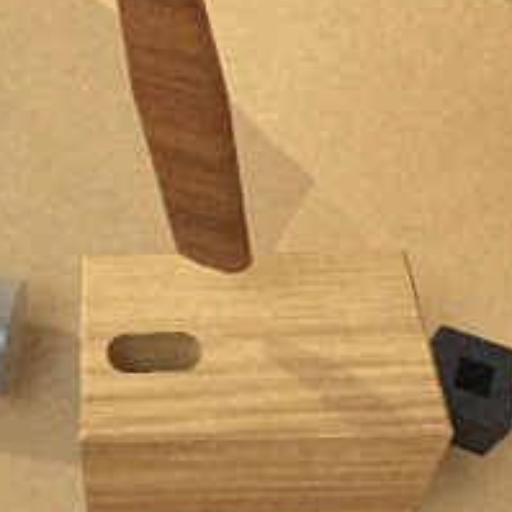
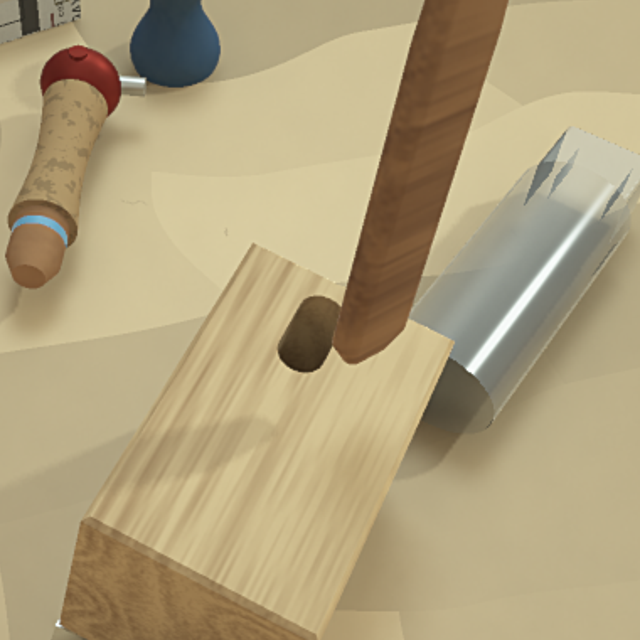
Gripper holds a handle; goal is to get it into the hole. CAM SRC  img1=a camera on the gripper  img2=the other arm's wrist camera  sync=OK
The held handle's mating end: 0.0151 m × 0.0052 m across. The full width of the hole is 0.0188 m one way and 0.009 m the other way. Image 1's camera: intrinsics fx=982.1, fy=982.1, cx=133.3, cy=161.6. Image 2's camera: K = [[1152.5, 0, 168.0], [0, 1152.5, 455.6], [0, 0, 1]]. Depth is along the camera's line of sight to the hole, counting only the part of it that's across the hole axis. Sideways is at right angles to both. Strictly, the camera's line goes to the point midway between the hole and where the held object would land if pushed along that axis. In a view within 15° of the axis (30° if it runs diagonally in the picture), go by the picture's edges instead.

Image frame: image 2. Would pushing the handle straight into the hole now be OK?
Not yet. Tilt the handle's tail end 9 deg right and 10 deg towards the camera, pivoting on its leading end. Roll it 26 deg counterclockwise, as seen from its tail end. Shift the handle 9.5 mm left and 12.0 mm away from the camera. Then push it straight in.

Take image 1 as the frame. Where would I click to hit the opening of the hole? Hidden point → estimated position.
(154, 352)

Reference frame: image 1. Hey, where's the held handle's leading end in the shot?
(215, 261)

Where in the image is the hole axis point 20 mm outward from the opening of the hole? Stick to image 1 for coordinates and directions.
(155, 294)

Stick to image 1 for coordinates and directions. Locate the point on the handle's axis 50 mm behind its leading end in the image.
(183, 111)

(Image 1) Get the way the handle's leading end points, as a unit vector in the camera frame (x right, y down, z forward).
[0.16, 0.53, 0.83]

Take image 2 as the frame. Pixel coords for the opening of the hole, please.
(311, 333)

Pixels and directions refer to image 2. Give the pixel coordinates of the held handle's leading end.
(363, 351)

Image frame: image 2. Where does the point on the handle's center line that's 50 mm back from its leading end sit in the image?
(445, 73)

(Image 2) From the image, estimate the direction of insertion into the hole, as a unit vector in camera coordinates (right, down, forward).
[-0.16, 0.49, 0.86]

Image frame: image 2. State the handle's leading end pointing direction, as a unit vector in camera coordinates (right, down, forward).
[-0.09, 0.67, 0.73]

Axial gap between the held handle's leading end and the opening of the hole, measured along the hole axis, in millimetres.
16.1 mm

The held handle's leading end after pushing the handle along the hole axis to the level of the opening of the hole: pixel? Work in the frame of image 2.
(336, 403)

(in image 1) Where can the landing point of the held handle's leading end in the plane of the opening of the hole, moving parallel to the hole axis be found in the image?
(210, 308)
